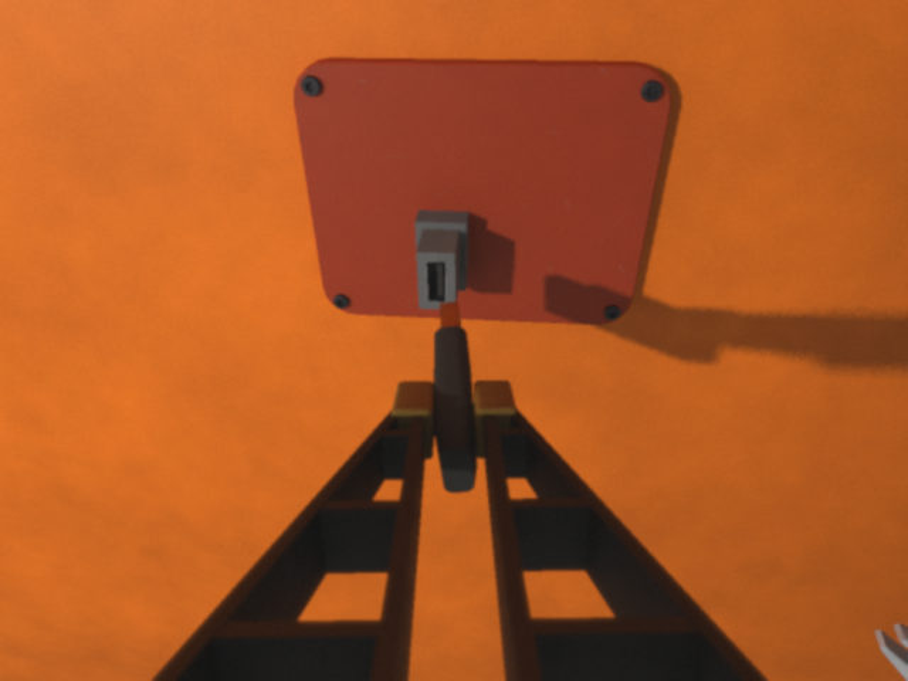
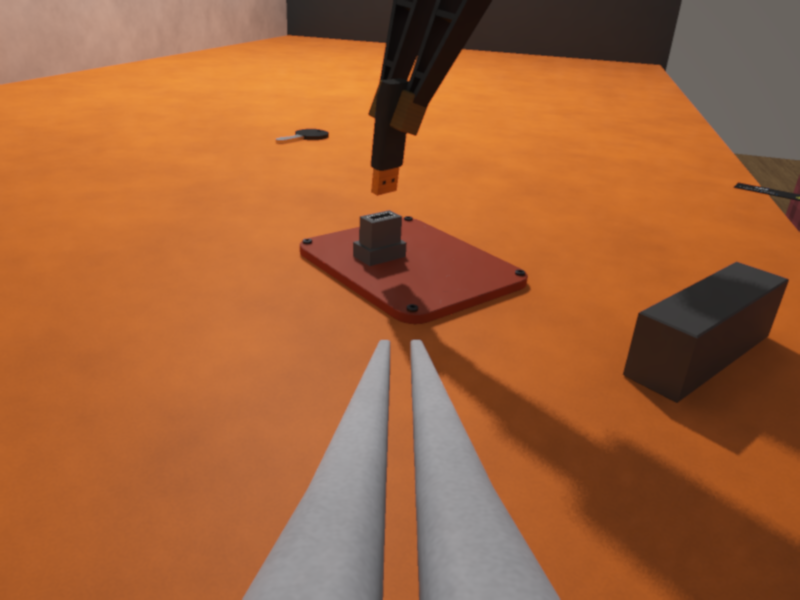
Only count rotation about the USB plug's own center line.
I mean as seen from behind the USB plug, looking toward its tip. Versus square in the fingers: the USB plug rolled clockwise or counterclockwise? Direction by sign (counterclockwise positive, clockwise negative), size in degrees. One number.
5
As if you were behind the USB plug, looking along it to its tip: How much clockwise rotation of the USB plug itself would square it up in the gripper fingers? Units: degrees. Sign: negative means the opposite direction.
5
